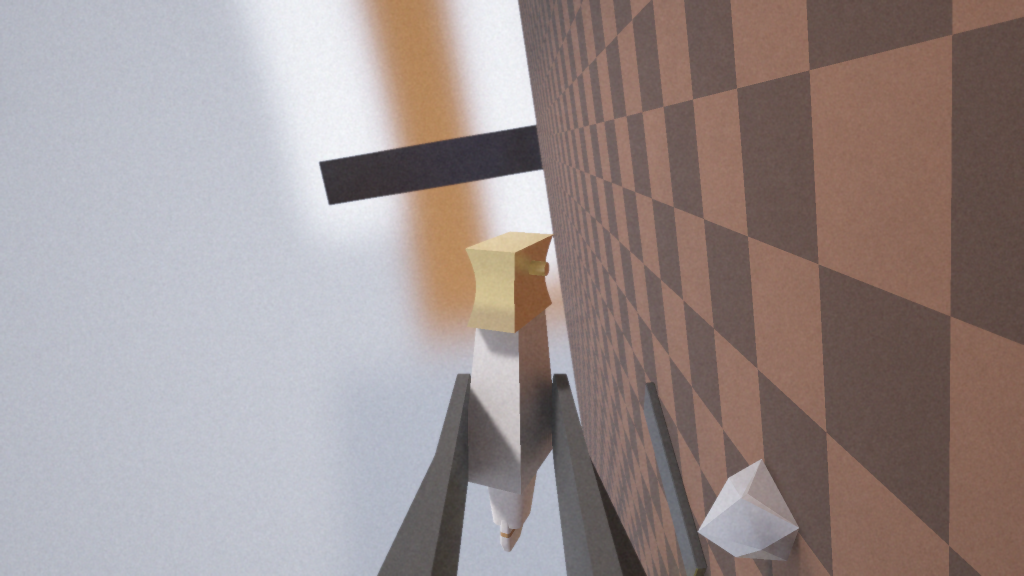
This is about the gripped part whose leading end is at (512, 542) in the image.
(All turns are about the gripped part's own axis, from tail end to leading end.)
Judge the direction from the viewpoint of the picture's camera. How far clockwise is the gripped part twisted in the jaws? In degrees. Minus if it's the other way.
23
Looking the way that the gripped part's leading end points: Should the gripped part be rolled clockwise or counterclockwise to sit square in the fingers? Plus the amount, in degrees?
23 degrees counterclockwise
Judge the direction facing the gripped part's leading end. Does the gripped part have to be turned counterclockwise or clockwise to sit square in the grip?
clockwise
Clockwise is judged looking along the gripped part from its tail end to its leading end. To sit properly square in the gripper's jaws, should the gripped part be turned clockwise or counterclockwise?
counterclockwise
